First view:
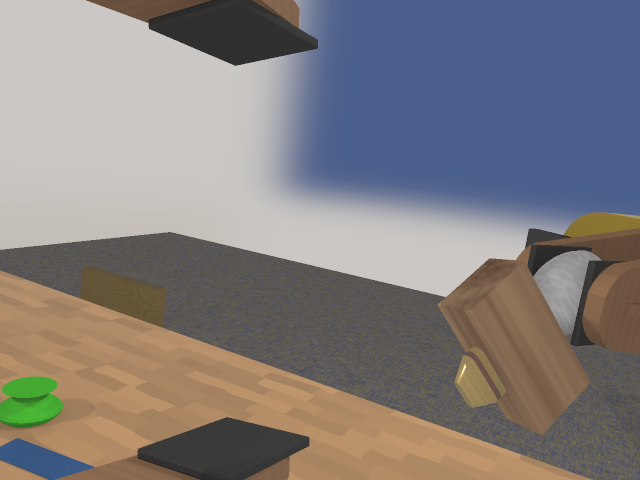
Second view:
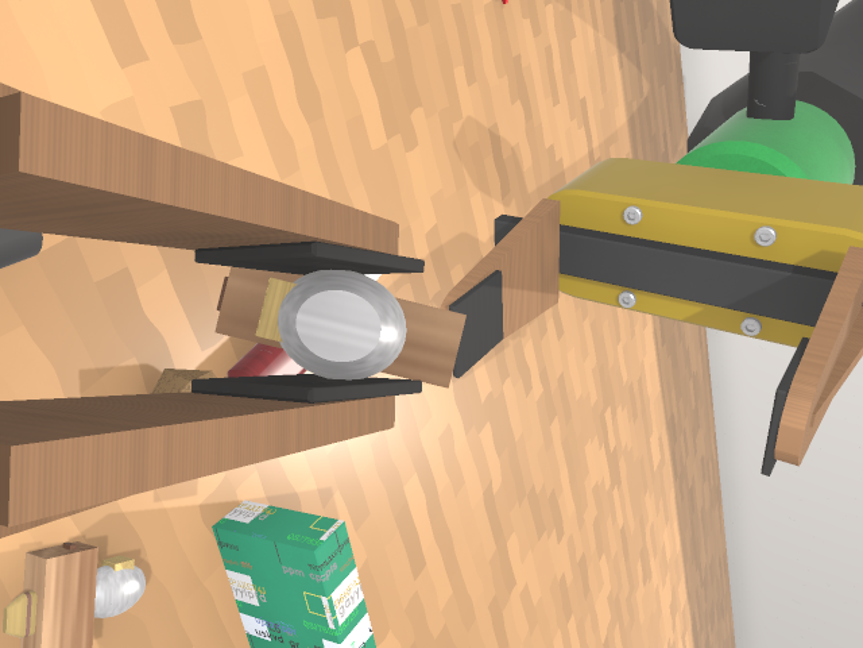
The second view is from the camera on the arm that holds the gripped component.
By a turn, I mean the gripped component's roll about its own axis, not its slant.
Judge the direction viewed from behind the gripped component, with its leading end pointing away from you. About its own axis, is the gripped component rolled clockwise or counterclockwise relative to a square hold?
clockwise

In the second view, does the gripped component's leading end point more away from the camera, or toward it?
away

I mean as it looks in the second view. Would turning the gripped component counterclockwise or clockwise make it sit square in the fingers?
counterclockwise
